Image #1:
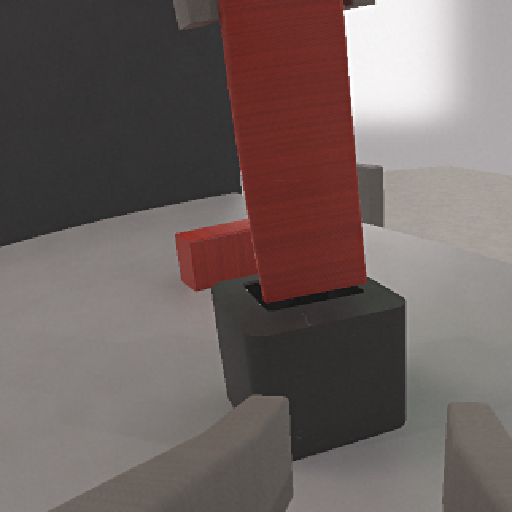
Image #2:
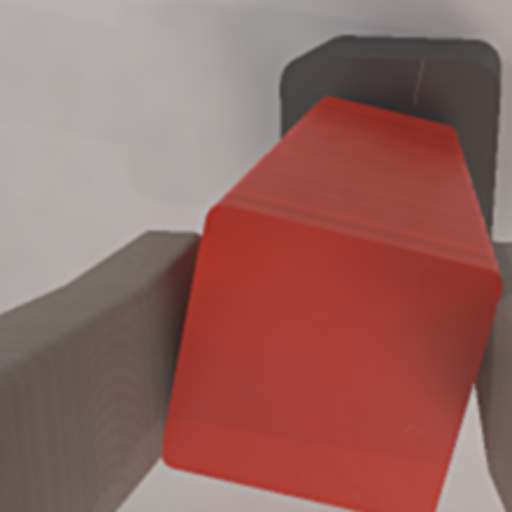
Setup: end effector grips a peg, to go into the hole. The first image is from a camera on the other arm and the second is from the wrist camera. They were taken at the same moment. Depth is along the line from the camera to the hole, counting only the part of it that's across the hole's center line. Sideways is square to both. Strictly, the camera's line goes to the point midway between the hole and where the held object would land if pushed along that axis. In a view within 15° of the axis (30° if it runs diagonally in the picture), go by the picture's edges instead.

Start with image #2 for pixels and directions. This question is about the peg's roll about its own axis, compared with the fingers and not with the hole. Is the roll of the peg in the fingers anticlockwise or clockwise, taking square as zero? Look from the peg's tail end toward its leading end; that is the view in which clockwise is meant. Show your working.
Across its leading end, its midline runs from (307, 161) to (440, 193)
Square in the fingers, that would run from (306, 175) to (442, 179)
So it's rolled about 12° clockwise
Final answer: Clockwise
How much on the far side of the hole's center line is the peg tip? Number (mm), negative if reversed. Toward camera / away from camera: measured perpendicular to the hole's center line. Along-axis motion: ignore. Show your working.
Image #2: leading end at (374, 177), hole at (380, 198)
Image #1: leading end at (308, 273), hole at (300, 287)
Let g be the gap along the axis, d the offset away from image #2's camera, and s the offset to the right in image #2
s ≈ -4.1 mm
In image #2 it looks -4.4 mm out along the axis: 0.34 g + 0.94 d + 0.03 s = -4.4
In image #1 it looks 4.7 mm out along the axis: 0.95 g + 0.31 d + 0.04 s = 4.7
Solving: g = 7.5 mm, d = -7.3 mm
Final answer: -7.3
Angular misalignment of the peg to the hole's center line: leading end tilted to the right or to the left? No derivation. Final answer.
Left
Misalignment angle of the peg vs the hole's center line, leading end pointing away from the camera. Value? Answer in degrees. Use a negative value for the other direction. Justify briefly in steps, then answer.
If it were straight, the peg would be seen about 19° from end-on
It's seen about 12° from end-on
Its tail end leans 19 - 12 = 7° nearer to the camera, so its leading end points further from the camera
Final answer: 7
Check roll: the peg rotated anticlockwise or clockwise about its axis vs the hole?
Clockwise
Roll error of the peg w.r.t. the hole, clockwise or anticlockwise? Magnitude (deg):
Clockwise, 12°
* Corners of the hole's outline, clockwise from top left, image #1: (243, 283), (325, 268), (363, 291), (269, 310)
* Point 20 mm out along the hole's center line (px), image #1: (296, 235)
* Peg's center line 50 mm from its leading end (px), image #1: (290, 136)
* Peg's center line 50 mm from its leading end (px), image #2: (361, 229)
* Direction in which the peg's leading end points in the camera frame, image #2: [0.03, -0.25, 0.97]
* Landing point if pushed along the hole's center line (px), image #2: (378, 169)
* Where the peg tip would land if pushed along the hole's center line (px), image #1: (309, 292)
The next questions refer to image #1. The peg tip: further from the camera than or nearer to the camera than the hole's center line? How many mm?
Nearer, 7.6 mm
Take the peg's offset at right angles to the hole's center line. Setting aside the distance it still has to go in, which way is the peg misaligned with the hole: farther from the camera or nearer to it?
Nearer
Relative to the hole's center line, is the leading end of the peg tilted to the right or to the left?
Right
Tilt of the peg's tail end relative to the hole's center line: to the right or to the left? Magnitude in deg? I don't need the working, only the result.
Left, 4°
